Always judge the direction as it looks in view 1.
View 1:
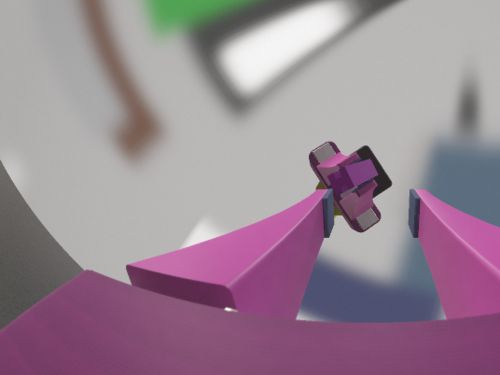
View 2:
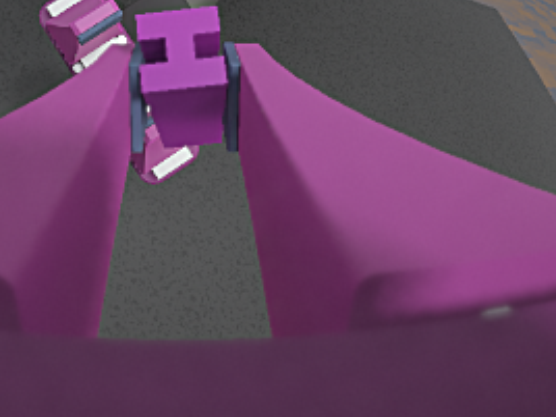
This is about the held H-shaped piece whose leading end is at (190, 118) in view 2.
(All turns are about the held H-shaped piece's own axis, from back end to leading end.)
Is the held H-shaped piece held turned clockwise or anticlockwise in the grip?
clockwise
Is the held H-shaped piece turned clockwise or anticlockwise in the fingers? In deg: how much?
5.9° clockwise
